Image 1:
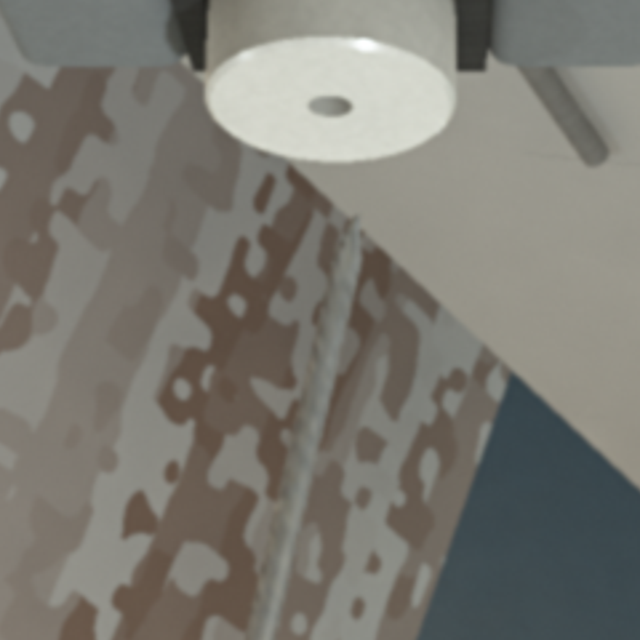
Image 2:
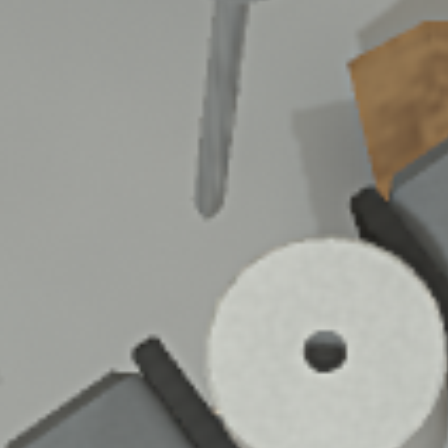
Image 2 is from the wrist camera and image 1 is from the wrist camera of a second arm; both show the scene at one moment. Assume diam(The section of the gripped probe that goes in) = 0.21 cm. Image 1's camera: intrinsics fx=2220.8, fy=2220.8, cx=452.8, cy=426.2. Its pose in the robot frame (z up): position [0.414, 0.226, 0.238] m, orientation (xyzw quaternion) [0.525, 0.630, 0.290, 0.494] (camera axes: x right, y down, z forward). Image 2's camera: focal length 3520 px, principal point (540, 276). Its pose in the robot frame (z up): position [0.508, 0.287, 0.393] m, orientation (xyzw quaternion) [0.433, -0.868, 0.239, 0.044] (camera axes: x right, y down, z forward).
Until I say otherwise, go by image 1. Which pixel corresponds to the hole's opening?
(330, 106)
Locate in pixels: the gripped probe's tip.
(357, 215)
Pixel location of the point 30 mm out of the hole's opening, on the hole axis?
(321, 526)
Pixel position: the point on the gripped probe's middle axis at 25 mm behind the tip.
(282, 543)
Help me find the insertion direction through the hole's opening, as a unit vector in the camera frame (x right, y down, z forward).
[0.00, -0.94, 0.35]
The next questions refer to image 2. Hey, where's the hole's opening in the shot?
(325, 351)
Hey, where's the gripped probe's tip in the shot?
(206, 218)
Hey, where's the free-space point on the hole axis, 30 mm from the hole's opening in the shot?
(305, 256)
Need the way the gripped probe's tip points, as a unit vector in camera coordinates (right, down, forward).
[-0.13, 0.39, 0.91]
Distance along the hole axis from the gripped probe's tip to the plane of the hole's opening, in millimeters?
2.3 mm
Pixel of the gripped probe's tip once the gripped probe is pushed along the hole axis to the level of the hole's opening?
(209, 226)
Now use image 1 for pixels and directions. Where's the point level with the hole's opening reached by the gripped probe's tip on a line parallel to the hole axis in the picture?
(357, 186)
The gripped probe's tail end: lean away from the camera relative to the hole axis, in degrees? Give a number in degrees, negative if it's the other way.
5
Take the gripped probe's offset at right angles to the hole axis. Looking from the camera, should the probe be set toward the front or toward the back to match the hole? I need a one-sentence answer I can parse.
It should be set toward the front.
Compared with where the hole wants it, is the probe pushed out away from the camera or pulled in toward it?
Pushed out
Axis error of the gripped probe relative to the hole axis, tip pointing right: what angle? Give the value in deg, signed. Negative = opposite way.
11
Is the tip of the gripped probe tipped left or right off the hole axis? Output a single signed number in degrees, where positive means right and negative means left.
11
